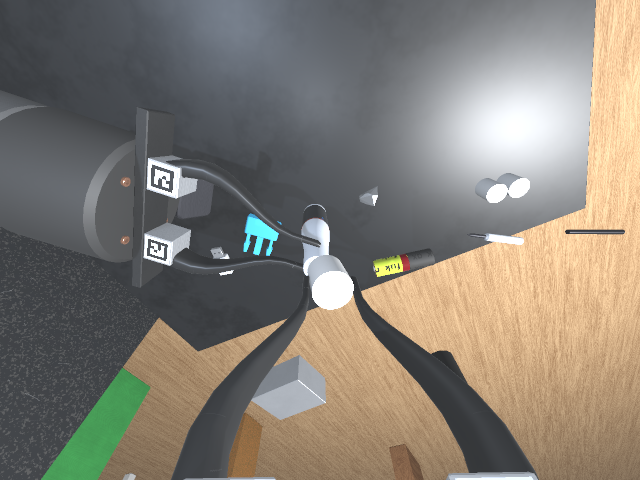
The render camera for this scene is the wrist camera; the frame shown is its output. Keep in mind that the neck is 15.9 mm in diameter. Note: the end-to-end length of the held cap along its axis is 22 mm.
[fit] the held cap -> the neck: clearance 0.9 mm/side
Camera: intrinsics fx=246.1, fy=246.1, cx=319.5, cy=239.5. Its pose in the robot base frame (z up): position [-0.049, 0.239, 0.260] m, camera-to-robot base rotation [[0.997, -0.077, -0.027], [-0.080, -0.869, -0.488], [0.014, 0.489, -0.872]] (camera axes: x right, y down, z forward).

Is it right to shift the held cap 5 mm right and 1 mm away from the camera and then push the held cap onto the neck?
No. That move goes the wrong way. Tilt the held cap's back end 7.1° left and 6.0° away from the camera, pivoting on its leading end. Shift the held cap 5 mm left and 1 mm away from the camera. Then push it straight on.
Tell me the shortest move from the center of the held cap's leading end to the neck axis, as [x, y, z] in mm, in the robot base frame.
[-4.7, -0.9, 0.2]
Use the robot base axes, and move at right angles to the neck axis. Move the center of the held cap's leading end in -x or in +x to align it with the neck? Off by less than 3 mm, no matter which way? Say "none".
-x
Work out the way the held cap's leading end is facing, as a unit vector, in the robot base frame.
[-0.15, -0.19, -0.97]
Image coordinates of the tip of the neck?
(316,268)
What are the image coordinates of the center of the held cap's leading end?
(325,271)
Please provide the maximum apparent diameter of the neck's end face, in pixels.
27 px
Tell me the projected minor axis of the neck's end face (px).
24 px
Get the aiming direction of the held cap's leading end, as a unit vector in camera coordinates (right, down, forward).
[-0.15, -0.29, 0.94]
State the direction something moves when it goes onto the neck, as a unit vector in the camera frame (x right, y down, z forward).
[-0.03, -0.40, 0.92]
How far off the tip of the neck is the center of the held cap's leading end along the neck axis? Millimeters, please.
6 mm
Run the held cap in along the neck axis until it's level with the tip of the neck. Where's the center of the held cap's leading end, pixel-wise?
(324,266)
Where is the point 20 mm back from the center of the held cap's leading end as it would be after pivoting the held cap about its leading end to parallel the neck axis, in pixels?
(327,293)
